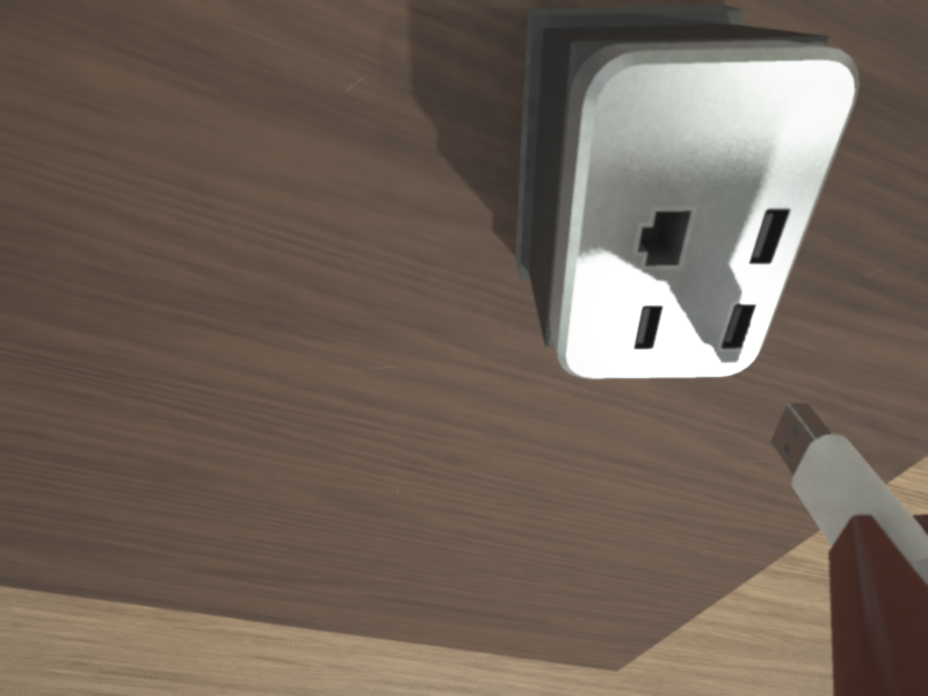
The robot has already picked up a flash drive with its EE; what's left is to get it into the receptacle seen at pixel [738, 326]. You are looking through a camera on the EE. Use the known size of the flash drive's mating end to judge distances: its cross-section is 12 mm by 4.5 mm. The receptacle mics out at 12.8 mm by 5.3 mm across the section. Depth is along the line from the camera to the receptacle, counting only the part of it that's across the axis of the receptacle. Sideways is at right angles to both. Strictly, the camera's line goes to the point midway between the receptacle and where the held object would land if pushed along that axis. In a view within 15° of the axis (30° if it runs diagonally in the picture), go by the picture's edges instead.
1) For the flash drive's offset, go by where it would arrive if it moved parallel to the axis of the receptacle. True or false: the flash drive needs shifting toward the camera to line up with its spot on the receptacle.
True
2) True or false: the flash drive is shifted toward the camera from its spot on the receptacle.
False
